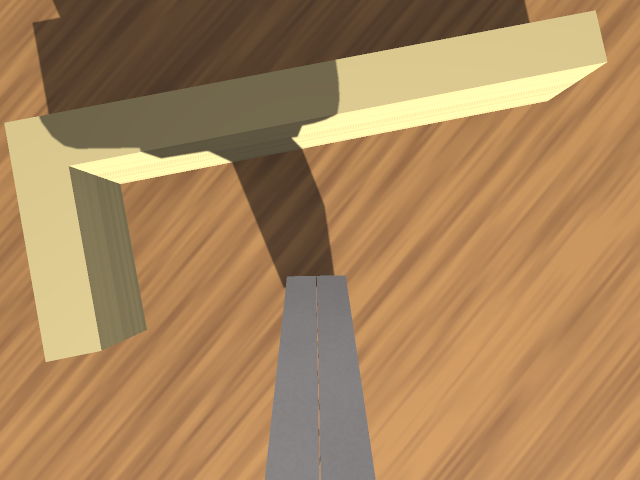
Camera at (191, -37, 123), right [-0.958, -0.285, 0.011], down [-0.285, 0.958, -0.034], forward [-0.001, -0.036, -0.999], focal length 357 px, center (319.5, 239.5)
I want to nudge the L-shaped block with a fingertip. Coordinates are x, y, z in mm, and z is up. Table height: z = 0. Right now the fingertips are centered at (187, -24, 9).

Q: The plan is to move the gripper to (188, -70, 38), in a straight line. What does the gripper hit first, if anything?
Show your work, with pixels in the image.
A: Path of the gripper's tip: (316, 296) to (367, 125)
Height above the table: 9 mm to 38 mm
Nothing is in the way.
Answer: Nothing

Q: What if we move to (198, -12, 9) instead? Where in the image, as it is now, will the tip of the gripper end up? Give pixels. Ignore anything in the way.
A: (274, 323)

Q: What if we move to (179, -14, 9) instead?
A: (333, 334)

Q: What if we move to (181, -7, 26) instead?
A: (319, 371)
